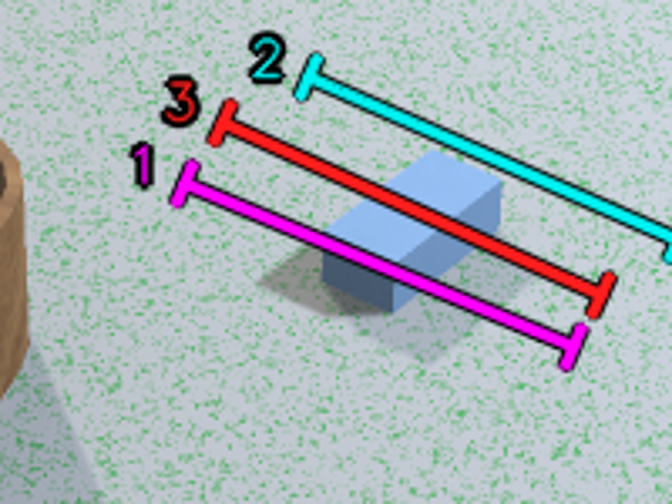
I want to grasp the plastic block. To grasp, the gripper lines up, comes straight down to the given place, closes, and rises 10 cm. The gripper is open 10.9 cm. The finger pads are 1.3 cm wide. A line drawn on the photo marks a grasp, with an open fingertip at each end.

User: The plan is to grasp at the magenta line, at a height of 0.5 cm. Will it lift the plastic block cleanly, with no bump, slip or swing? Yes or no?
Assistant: Yes
